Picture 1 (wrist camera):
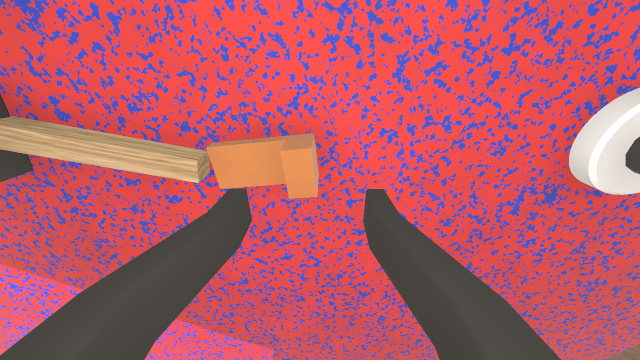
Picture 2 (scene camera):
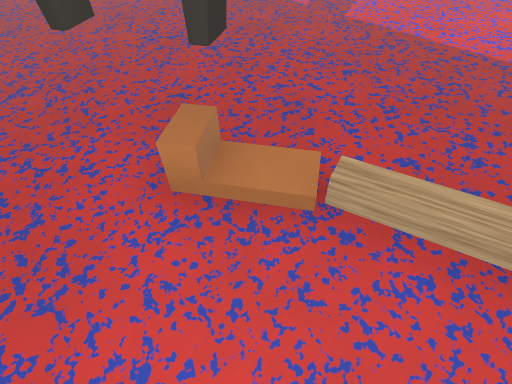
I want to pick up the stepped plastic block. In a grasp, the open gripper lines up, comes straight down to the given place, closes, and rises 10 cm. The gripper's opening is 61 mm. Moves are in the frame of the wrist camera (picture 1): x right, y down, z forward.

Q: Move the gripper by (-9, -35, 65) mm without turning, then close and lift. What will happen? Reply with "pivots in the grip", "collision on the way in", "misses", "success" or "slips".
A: success

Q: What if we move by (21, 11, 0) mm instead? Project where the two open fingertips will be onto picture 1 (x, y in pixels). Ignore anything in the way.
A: (289, 227) and (404, 228)

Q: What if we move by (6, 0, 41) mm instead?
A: (275, 199) and (361, 200)

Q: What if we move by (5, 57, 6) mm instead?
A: (262, 307) and (371, 309)

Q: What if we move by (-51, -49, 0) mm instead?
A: (153, 113) and (267, 113)
